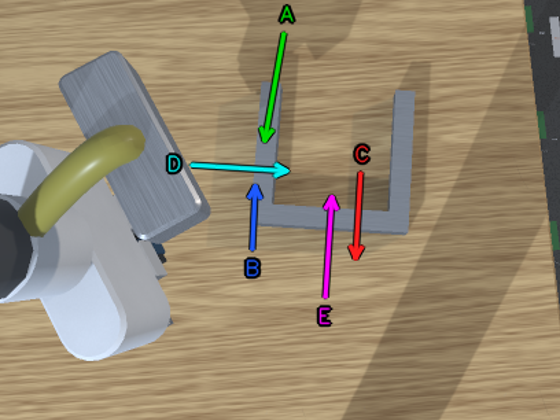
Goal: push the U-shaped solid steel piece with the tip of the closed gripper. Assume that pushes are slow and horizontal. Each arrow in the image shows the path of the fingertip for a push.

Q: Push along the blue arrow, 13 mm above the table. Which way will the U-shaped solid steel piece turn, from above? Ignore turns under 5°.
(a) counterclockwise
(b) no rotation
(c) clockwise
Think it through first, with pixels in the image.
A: The push goes from [252, 249] to [255, 186].
In the image, it goes mostly up.
The center of mass is at [332, 175].
The push's line passes left of the center of mass.
Pushing up, left of the center of mass, turns it clockwise.
Answer: c
